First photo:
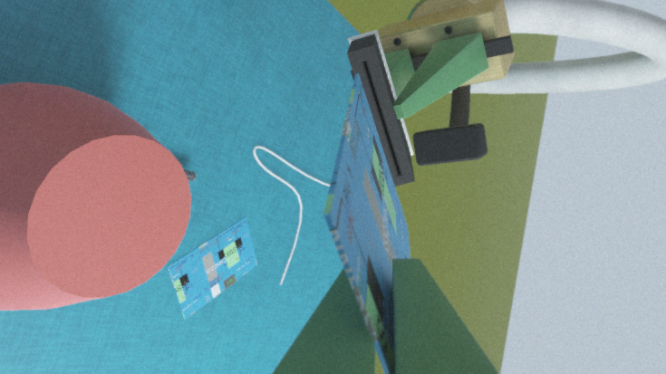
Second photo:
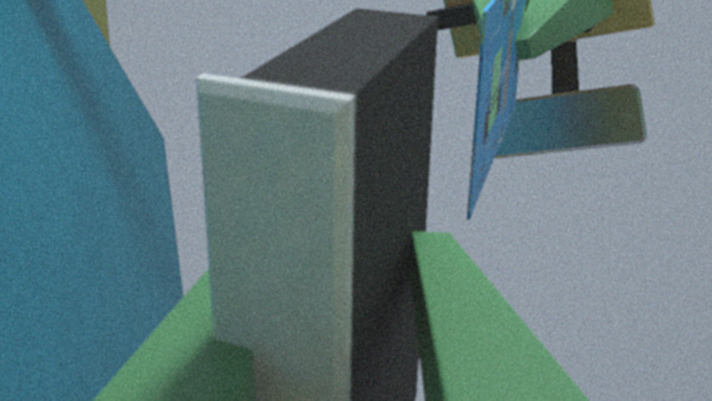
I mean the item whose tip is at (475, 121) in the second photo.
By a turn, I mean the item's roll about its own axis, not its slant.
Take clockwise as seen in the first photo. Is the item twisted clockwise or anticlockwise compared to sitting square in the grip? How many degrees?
anticlockwise, 16.3 degrees
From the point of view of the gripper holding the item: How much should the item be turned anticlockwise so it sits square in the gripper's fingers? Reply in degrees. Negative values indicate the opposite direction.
-16.3
